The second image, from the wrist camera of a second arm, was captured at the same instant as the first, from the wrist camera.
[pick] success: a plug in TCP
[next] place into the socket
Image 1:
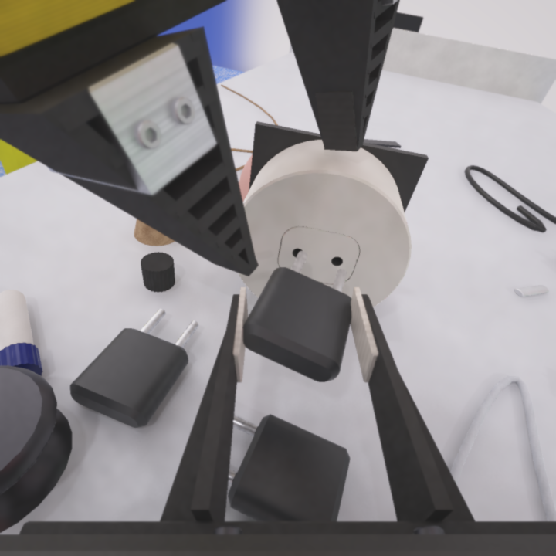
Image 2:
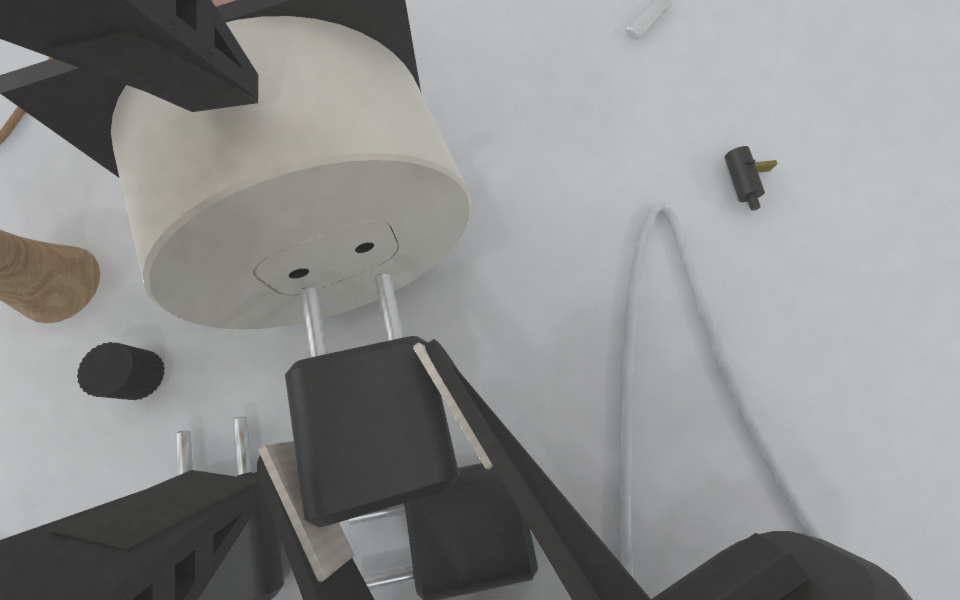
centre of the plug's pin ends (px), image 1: (322, 263)
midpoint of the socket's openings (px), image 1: (317, 257)
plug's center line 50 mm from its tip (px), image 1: (291, 346)
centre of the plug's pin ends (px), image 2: (345, 282)
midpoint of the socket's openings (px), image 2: (332, 260)
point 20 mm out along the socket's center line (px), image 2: (355, 325)
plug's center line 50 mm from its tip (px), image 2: (382, 480)
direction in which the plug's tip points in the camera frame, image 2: [-0.25, -0.93, 0.27]
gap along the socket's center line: 9 mm
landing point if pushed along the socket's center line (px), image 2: (335, 252)
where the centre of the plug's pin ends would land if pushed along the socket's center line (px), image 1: (323, 251)

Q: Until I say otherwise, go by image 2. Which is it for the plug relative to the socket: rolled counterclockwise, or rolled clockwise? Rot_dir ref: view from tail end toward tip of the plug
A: clockwise

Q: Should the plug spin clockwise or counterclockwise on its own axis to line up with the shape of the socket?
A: counterclockwise

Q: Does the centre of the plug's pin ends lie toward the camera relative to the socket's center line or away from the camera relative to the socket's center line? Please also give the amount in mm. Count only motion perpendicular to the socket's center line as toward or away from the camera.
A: toward, 4 mm

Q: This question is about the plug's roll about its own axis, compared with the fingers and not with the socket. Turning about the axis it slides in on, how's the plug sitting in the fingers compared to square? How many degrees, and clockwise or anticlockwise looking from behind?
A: 16.9 degrees clockwise

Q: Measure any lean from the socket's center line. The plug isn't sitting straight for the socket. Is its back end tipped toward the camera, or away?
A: Away

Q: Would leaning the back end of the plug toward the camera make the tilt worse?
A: No

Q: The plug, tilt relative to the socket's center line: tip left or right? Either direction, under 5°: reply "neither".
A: right
